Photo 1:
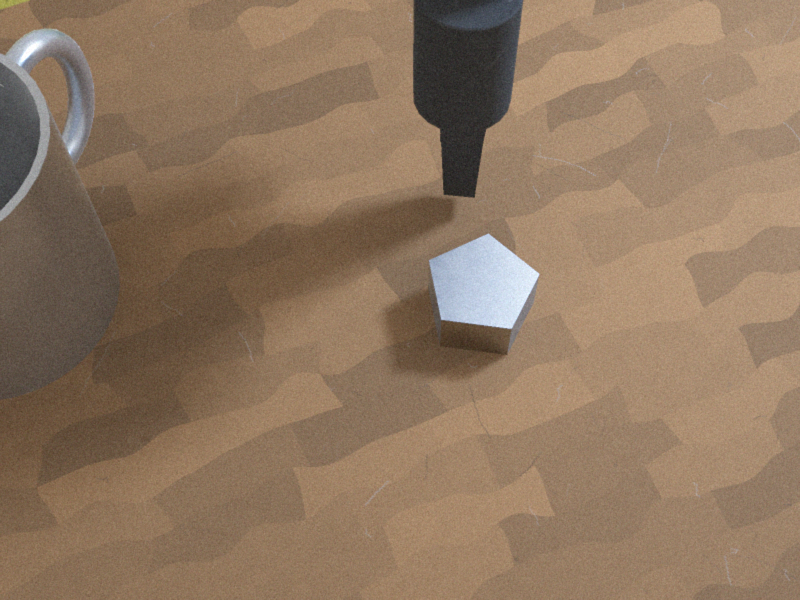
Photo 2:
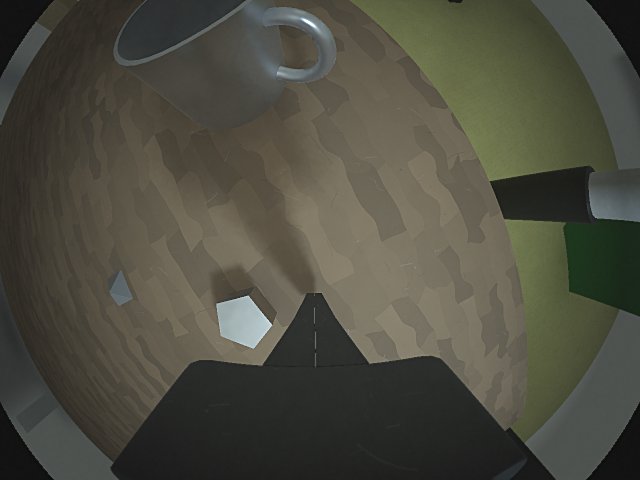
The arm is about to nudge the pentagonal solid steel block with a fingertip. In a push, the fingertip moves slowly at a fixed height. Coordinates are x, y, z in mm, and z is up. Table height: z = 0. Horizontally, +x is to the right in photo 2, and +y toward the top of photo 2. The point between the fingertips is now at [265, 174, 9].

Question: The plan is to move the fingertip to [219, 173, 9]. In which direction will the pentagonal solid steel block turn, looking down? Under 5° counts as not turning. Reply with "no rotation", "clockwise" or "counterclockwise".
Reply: counterclockwise

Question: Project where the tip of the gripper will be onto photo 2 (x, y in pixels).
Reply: [249, 300]

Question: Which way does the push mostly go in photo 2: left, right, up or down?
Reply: left

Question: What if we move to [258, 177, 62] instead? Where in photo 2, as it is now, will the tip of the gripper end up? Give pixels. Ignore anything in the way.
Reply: [299, 335]

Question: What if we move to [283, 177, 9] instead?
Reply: [341, 297]
